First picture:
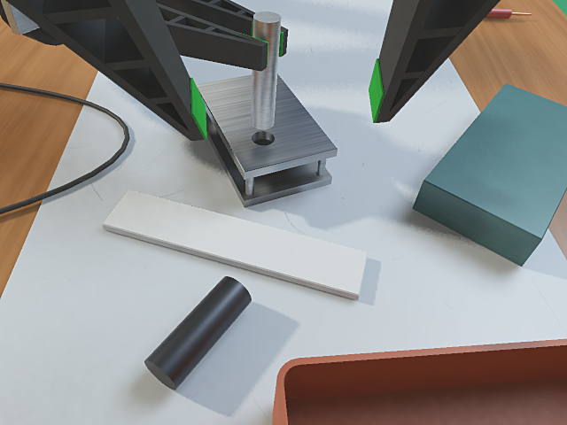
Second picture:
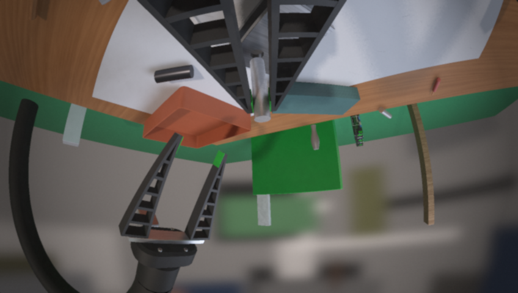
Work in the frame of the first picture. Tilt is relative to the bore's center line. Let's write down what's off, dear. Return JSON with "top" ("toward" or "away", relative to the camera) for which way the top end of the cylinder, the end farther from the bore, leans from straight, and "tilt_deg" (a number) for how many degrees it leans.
{"top": "away", "tilt_deg": 2}
